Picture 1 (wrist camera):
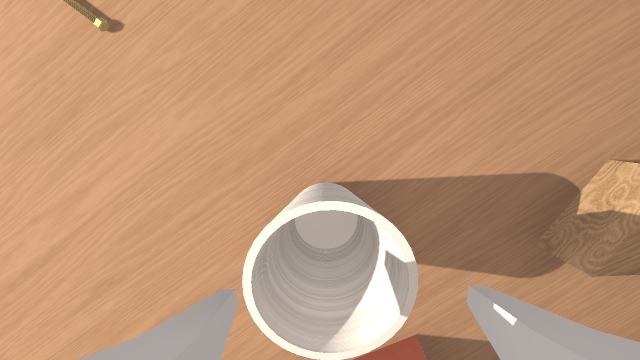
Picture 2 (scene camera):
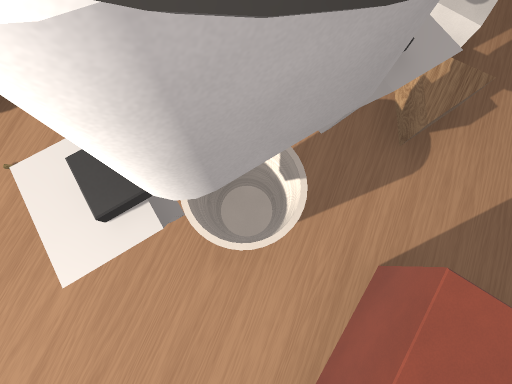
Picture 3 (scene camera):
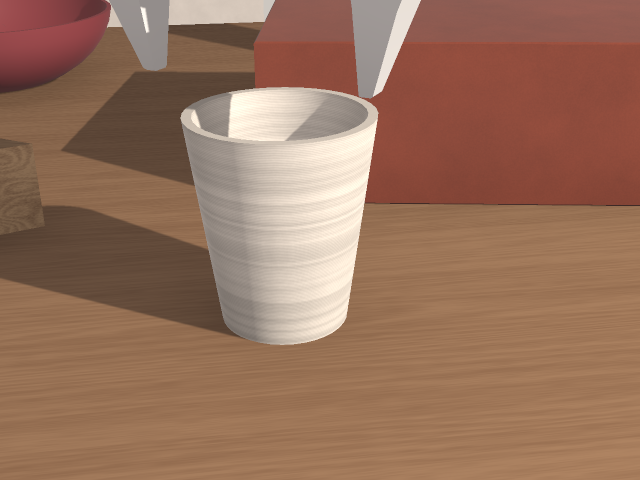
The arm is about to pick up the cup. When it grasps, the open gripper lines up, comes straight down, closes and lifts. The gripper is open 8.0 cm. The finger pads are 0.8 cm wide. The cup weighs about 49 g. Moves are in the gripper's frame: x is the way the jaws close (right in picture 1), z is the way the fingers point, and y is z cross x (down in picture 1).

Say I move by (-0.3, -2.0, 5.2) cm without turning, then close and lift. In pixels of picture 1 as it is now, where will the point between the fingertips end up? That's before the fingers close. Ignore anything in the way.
(335, 200)

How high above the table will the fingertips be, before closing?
3.9 cm

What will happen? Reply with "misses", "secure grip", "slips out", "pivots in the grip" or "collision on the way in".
secure grip
